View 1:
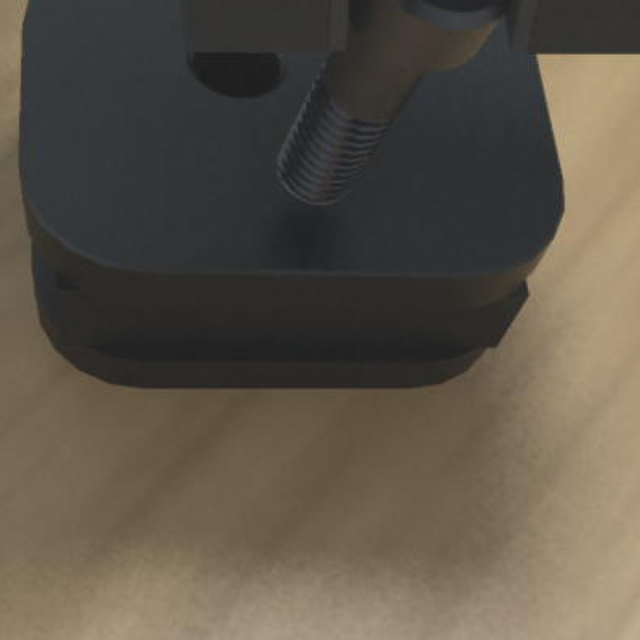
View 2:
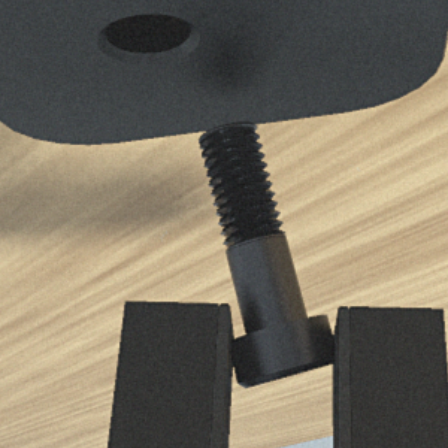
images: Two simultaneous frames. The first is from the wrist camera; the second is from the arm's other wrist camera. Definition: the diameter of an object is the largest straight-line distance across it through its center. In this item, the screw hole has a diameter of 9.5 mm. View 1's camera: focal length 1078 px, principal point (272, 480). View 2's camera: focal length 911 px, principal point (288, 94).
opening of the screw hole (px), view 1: (238, 57)
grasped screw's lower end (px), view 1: (313, 172)
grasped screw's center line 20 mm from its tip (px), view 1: (388, 43)
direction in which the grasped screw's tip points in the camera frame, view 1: [-0.27, 0.26, 0.93]
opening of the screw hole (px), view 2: (148, 40)
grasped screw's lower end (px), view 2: (227, 131)
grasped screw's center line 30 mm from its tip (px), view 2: (287, 368)
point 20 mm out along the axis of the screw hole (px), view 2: (158, 211)
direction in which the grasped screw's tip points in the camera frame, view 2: [-0.26, -0.92, 0.29]
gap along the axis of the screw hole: 4 mm
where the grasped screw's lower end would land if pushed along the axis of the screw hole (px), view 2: (224, 102)
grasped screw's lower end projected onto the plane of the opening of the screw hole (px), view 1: (306, 199)

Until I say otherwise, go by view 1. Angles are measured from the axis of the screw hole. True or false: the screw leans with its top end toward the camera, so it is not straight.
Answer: True

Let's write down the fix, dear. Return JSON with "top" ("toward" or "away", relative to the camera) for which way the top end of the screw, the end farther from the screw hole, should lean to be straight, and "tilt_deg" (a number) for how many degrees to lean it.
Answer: {"top": "away", "tilt_deg": 7}

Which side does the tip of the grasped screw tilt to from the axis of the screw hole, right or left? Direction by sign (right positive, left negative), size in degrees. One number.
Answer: -10

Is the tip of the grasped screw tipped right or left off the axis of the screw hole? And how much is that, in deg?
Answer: left, 10°

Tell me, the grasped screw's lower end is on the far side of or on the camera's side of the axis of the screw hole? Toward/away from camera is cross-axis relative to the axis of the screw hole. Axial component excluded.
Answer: camera's side

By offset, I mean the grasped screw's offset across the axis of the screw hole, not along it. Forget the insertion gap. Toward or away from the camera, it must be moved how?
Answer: Away from the camera

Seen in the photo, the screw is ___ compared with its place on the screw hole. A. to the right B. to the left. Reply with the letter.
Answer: A

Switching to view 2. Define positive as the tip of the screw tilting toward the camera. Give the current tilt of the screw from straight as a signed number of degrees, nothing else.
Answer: 7

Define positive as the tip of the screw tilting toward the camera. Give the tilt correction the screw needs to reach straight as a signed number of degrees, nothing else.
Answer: -7
